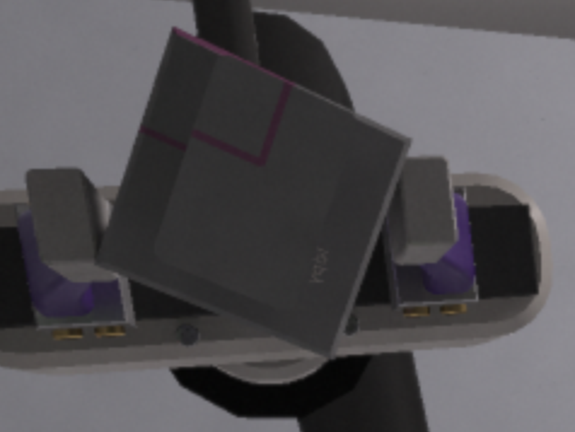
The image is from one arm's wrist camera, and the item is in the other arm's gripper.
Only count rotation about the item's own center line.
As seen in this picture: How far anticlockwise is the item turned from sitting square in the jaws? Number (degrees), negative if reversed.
-27
